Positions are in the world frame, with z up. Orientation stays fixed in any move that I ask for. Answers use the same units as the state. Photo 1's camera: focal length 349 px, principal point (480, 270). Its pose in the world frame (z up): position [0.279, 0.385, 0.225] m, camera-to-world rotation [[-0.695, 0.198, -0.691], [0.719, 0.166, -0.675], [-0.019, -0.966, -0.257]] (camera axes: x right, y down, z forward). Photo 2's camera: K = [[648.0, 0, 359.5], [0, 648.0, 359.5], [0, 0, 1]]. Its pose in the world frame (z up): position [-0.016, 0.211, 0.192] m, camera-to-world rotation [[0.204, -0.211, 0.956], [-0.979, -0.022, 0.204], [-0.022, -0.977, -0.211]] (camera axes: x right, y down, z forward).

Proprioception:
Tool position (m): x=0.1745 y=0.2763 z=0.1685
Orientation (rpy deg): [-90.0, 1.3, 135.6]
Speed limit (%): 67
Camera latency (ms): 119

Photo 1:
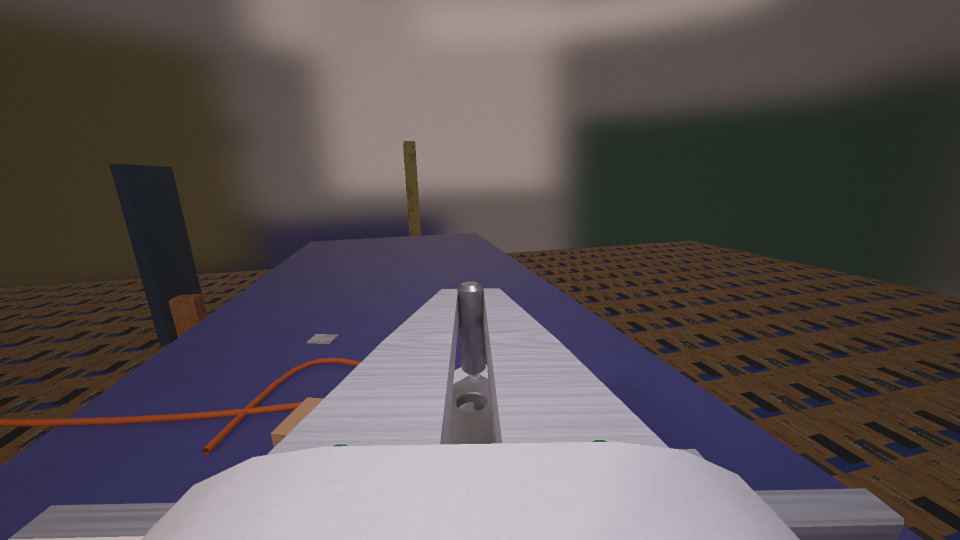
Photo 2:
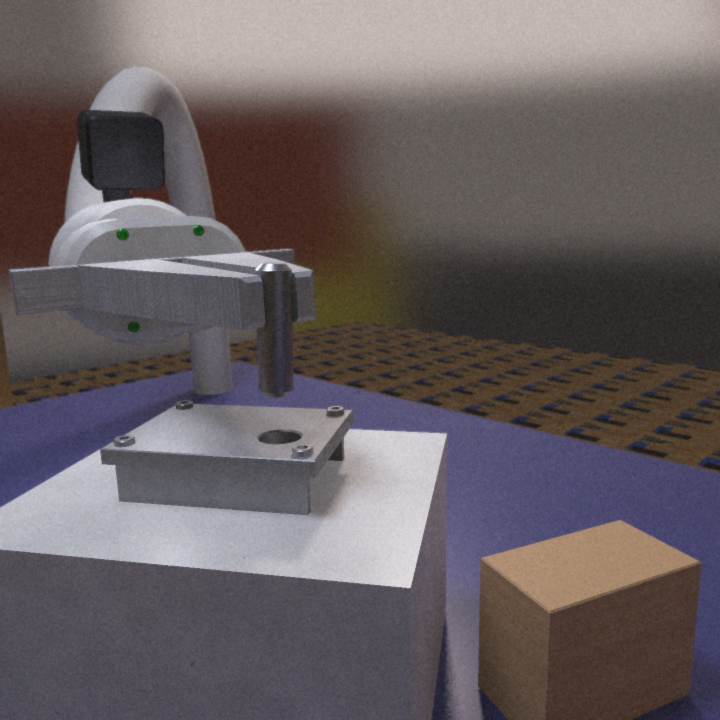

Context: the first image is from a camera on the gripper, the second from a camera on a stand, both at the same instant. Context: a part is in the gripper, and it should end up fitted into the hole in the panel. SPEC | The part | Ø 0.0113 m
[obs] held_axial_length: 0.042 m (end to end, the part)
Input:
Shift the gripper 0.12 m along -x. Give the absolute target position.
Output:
x=0.0545 y=0.2763 z=0.1685
